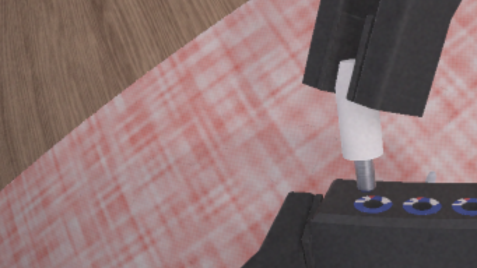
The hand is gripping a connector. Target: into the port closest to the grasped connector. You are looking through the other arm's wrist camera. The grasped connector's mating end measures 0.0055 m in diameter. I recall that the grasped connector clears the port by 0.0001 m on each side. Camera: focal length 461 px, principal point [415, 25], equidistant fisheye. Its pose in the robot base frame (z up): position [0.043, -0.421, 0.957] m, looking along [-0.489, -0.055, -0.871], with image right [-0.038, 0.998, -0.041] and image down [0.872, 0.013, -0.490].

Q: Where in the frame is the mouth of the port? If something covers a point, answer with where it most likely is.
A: [372, 204]
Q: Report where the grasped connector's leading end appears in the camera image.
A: [367, 189]
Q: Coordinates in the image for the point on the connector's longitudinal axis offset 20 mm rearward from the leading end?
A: [359, 123]
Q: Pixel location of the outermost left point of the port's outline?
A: [362, 204]
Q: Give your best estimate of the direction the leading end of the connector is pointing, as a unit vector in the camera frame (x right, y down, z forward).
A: [0.08, 1.00, 0.05]
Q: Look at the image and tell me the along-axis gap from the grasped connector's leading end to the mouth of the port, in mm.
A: 2.7 mm
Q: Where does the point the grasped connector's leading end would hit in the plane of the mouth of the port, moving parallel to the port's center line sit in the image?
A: [367, 197]
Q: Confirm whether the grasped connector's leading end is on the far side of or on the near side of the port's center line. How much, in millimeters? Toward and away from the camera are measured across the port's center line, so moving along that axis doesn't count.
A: far side, 4.2 mm
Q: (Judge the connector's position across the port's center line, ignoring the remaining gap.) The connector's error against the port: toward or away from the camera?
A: Away
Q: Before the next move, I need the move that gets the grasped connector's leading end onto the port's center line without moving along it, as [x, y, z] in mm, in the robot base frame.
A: [2.2, 2.2, 3.2]
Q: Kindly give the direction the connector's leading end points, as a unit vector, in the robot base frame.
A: [0.84, 0.09, -0.53]
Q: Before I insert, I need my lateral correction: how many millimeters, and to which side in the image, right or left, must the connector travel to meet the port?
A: 1.6 mm, right
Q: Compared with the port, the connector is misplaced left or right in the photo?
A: Left
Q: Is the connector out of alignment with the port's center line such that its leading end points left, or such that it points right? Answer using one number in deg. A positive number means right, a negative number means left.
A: 5
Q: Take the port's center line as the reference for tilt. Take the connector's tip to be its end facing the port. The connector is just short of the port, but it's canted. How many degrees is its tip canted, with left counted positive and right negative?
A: -5°
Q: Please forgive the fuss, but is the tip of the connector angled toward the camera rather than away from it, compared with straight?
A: Yes
